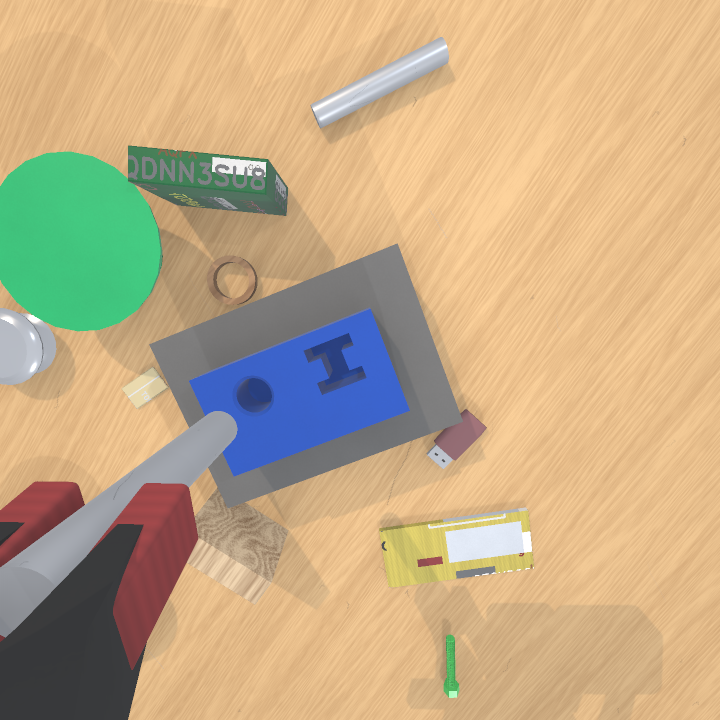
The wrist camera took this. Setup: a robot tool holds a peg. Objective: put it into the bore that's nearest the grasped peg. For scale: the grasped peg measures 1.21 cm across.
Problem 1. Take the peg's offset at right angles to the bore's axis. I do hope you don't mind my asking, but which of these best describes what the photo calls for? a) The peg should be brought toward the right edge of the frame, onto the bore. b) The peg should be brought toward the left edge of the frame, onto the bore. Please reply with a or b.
b
